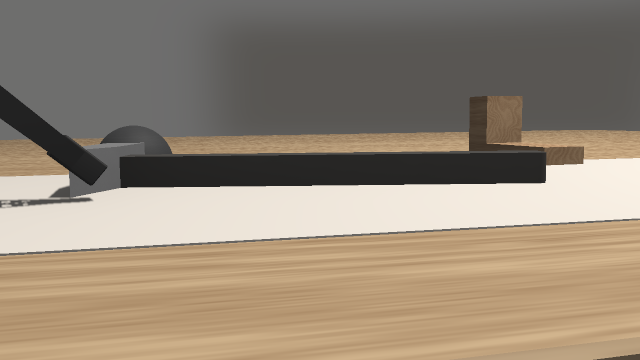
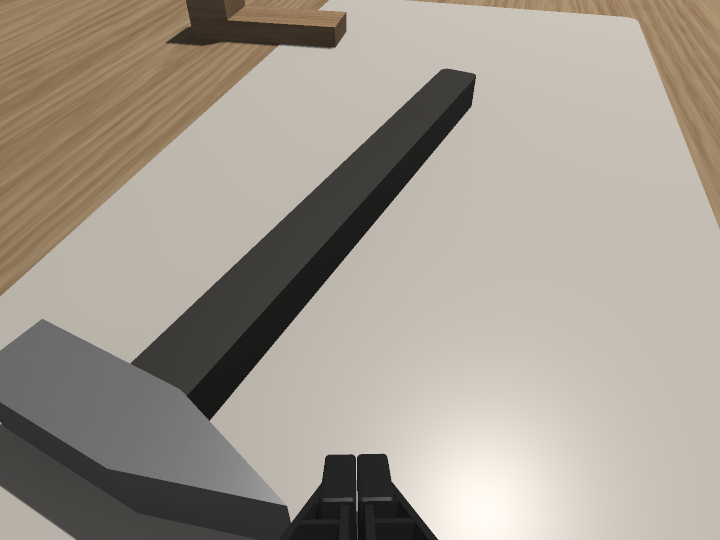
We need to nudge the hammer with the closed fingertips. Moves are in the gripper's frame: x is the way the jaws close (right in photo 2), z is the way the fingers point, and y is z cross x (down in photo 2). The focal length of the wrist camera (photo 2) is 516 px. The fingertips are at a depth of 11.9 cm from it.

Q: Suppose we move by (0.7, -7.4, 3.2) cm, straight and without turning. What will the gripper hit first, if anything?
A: Nothing

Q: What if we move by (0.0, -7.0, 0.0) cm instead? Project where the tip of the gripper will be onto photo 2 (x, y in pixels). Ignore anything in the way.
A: (352, 171)
